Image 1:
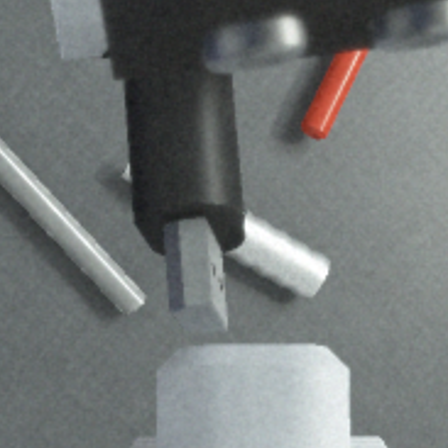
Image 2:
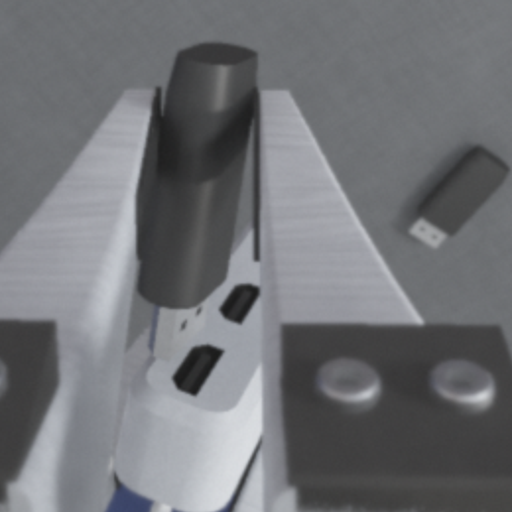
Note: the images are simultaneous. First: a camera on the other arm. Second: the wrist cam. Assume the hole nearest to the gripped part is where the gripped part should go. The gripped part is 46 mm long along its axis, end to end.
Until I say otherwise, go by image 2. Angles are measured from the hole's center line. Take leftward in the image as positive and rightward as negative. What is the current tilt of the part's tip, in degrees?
-3.4°
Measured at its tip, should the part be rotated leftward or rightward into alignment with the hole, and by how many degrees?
Leftward, 3.4°
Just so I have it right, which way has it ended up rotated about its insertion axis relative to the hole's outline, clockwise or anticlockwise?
Clockwise
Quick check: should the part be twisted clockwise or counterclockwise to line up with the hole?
counterclockwise
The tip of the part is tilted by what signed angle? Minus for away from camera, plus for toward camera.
+5.5°
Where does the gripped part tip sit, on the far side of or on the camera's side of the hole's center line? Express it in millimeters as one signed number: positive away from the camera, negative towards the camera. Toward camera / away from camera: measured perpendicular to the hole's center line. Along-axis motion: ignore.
0.5
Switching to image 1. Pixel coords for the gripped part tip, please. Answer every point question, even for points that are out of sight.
[198, 320]
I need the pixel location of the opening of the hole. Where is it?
[242, 353]
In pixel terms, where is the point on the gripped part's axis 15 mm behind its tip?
[187, 179]
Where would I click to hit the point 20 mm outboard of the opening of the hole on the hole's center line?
[240, 161]
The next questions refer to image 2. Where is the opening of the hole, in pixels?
[196, 367]
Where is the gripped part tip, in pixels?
[174, 339]
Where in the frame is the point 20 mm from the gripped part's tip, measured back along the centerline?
[192, 217]
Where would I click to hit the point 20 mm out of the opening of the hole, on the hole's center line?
[222, 252]
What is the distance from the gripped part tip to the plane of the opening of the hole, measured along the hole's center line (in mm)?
3.4
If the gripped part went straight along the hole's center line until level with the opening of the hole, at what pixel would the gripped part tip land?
[169, 358]
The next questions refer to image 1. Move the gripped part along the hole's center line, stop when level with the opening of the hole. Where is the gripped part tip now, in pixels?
[198, 353]
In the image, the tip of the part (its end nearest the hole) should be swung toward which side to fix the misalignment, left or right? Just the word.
left
